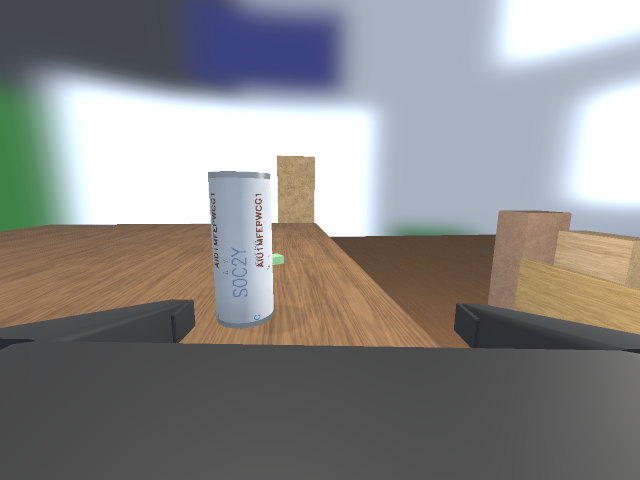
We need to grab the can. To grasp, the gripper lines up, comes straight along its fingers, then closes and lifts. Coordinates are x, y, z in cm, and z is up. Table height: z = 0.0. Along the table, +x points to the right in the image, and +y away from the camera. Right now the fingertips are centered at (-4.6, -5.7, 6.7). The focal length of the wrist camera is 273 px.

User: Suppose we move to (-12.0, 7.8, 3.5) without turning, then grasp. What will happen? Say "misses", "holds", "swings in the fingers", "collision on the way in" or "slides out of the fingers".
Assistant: holds

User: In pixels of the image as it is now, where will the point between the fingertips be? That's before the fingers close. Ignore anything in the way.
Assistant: (241, 281)

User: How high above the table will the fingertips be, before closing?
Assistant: 3.5 cm

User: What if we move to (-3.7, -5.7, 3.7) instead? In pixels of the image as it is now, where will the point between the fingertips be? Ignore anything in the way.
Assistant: (344, 377)

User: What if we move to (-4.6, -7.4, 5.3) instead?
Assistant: (324, 371)
